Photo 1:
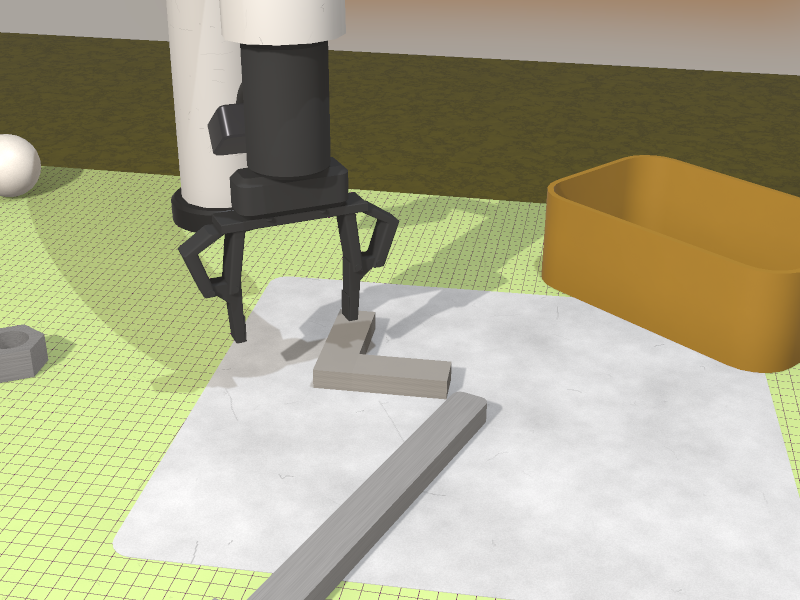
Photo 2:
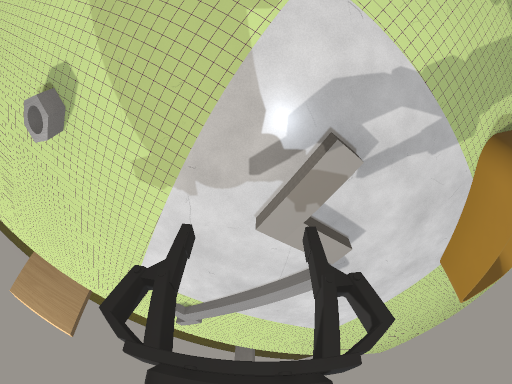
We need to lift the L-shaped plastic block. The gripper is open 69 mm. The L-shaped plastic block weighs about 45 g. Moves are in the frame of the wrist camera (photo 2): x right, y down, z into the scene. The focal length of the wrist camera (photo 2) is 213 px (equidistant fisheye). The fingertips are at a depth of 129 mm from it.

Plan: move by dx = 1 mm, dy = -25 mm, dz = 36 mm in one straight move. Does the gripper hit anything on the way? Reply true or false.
true

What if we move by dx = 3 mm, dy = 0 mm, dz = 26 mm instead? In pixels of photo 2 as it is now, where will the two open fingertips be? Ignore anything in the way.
(207, 225) and (300, 226)

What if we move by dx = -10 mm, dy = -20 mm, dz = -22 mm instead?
(164, 200) and (295, 202)
